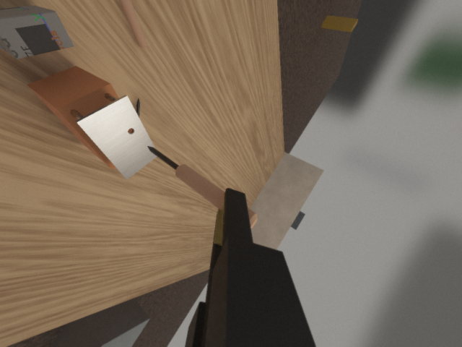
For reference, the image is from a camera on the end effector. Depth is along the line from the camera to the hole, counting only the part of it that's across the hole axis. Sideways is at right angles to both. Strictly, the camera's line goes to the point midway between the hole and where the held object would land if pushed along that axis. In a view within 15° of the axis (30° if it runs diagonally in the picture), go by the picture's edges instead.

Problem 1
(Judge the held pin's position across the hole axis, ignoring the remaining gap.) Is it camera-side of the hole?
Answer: Yes.
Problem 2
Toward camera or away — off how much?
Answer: 4.4 mm toward the camera.
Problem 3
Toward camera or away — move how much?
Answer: 4.4 mm away from the camera.
